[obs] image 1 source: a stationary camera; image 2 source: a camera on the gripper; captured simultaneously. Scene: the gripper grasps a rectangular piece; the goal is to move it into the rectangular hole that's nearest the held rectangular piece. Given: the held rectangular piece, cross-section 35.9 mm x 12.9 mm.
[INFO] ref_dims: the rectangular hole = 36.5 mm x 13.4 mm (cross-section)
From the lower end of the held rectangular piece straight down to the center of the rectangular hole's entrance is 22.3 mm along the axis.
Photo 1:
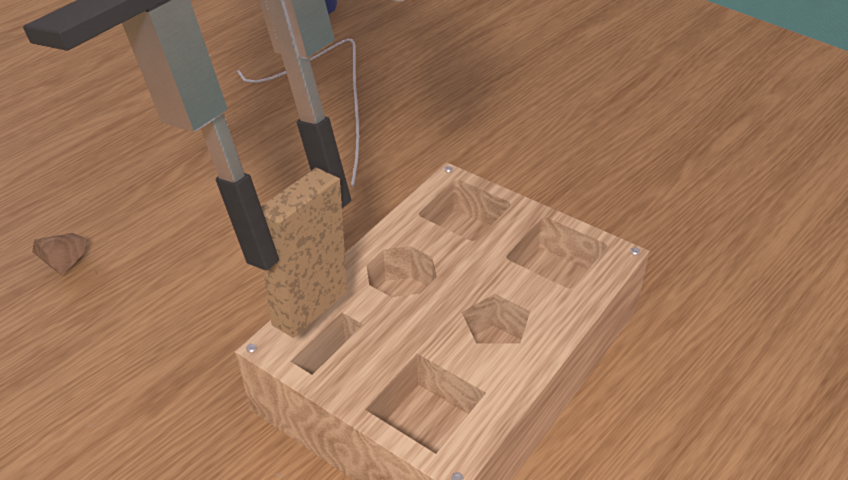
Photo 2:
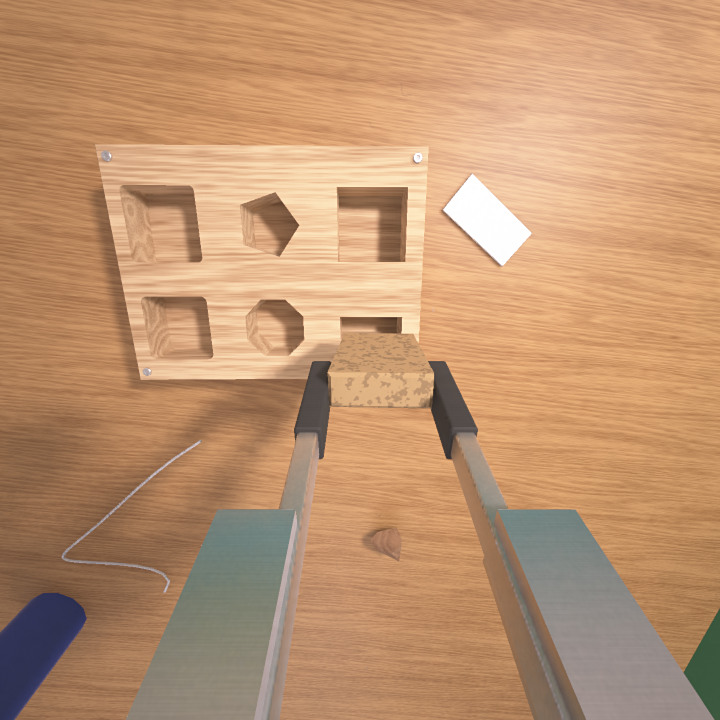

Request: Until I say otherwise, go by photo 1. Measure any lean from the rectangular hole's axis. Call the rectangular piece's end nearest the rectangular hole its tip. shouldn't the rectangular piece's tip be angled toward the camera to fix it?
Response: no
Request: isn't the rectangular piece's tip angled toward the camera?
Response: yes
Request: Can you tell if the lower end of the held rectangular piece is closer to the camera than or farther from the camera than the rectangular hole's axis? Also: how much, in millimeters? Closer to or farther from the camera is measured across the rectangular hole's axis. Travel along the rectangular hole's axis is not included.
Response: farther, 2 mm
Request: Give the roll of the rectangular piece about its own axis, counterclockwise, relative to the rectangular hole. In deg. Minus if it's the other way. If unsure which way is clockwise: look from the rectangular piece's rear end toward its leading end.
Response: 0
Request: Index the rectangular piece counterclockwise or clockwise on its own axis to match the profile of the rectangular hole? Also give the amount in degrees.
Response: 0°
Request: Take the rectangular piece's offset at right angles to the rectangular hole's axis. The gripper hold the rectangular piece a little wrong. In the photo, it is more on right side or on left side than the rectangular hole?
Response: Left side
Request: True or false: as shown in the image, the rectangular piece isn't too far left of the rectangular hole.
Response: False
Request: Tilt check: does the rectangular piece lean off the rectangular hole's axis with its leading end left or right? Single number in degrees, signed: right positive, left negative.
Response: -2
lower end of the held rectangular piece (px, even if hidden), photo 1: (310, 309)
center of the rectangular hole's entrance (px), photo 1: (327, 342)
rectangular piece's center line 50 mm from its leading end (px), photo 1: (301, 223)
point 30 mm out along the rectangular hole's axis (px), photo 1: (320, 299)
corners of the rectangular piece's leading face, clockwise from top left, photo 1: (275, 326), (326, 284), (343, 293), (293, 337)
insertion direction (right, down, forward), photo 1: [0.03, 0.72, 0.69]
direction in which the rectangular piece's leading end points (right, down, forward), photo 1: [0.00, 0.76, 0.65]
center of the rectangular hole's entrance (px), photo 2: (371, 328)
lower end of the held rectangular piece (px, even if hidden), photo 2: (378, 344)
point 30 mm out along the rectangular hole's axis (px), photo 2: (374, 339)
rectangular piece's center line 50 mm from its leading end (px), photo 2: (379, 375)
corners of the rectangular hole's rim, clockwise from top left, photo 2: (340, 316), (402, 316), (401, 339), (340, 339)
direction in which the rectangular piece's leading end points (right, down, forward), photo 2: [0.04, -0.28, 0.96]
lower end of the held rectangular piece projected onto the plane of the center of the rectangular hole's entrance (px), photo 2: (375, 336)
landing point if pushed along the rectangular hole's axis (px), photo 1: (315, 341)
